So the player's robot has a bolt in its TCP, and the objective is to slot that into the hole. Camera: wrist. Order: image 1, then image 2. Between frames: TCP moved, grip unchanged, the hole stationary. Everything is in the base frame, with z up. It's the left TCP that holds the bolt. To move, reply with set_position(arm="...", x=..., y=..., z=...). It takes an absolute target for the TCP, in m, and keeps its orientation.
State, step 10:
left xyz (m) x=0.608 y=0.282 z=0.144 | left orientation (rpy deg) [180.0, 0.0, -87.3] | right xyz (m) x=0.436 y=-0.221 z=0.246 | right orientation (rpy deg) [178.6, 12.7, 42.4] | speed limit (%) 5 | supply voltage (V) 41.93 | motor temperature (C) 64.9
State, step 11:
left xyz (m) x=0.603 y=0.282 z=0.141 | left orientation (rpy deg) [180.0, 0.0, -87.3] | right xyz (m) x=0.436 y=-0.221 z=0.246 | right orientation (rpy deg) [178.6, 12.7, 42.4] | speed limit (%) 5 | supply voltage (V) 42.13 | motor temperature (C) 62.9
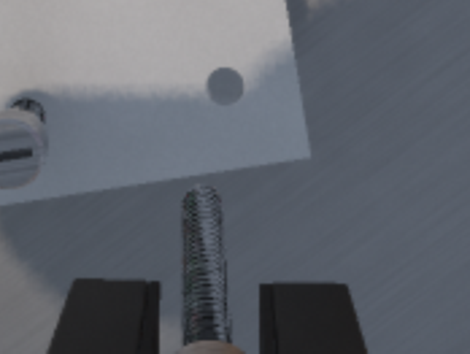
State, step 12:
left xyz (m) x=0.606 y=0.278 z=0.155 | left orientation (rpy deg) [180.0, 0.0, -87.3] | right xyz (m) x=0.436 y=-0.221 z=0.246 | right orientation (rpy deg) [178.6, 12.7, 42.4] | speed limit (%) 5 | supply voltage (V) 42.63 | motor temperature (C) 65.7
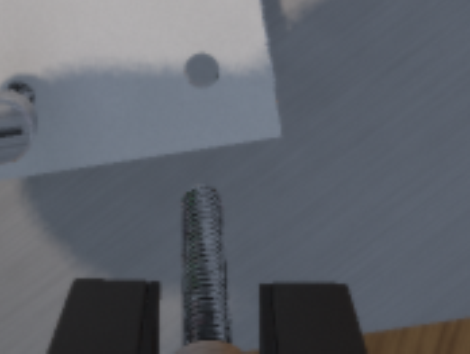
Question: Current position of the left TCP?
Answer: x=0.606 y=0.278 z=0.155

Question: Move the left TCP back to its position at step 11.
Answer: set_position(arm="left", x=0.603, y=0.282, z=0.141)

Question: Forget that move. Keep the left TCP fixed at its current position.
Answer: set_position(arm="left", x=0.606, y=0.278, z=0.155)
